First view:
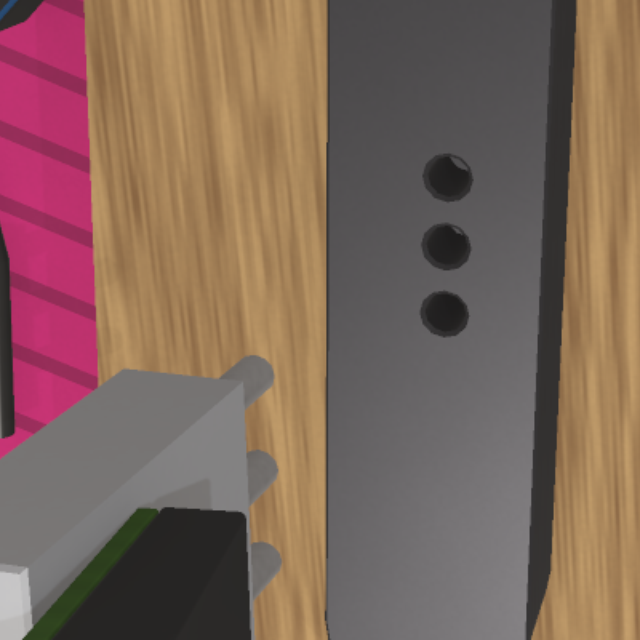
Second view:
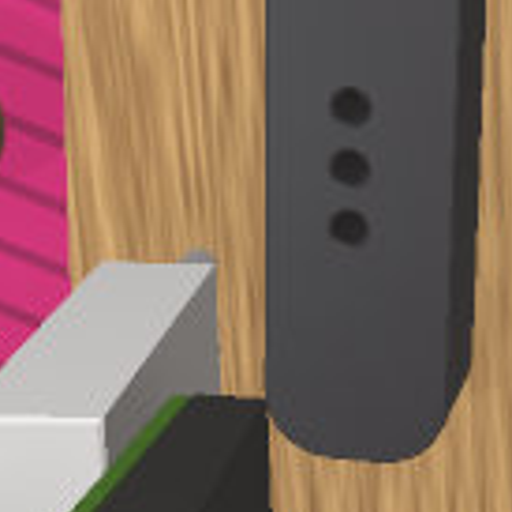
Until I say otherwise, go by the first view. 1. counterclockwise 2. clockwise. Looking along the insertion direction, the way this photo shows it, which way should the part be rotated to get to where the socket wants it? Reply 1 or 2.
2
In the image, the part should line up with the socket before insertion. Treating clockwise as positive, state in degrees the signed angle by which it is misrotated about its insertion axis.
-2°
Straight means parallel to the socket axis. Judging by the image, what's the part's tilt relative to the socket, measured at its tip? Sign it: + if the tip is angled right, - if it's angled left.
6°
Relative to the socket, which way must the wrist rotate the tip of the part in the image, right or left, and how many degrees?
Left, 6 degrees
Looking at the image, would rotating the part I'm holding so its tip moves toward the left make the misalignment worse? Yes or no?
No
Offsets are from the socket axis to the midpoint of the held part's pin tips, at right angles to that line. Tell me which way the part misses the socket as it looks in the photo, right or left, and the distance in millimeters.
Left, 2.5 millimeters
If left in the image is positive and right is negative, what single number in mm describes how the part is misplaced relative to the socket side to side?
+2.5 mm
